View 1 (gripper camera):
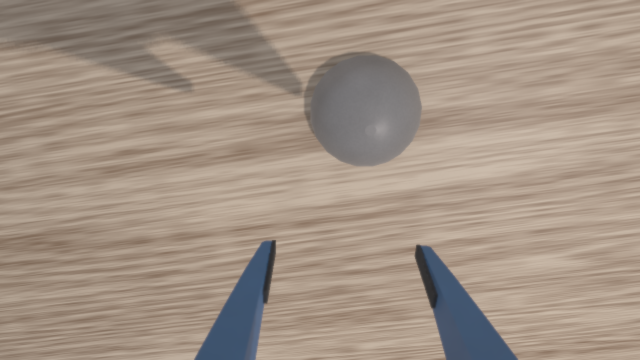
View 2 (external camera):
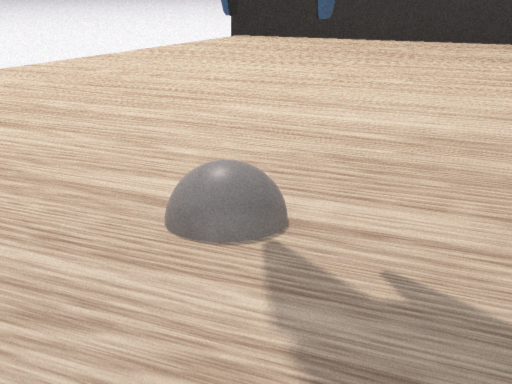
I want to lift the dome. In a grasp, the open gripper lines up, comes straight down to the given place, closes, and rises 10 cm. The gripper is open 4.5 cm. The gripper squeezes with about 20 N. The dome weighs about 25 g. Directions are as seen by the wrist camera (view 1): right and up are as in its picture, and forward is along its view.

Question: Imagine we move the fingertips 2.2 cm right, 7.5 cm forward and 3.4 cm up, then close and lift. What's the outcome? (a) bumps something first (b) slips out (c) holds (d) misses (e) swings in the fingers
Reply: a

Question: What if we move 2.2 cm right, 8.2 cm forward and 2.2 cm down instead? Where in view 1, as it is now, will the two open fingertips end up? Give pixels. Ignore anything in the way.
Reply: (334, 263) and (420, 265)
